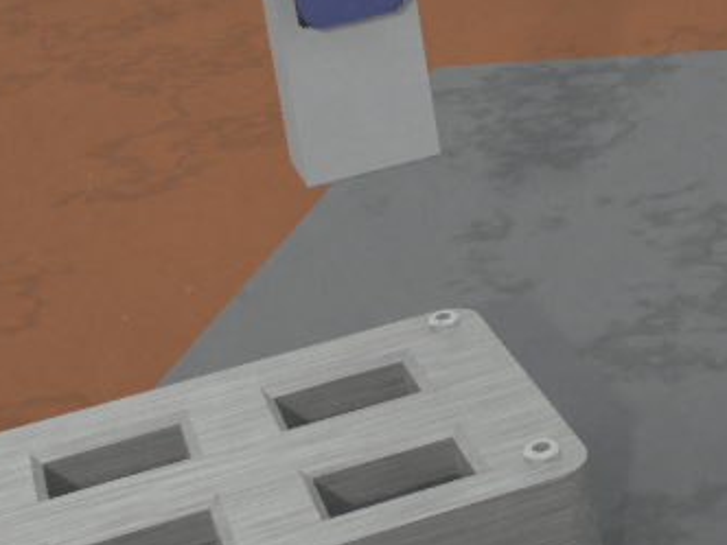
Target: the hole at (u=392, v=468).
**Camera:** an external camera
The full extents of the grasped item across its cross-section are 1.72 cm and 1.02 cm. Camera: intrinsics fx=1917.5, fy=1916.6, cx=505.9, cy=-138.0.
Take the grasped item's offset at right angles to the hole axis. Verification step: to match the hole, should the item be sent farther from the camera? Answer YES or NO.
NO
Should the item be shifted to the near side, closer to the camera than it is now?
Yes
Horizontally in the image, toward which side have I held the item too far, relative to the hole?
The right.
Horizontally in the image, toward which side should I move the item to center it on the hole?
The left.
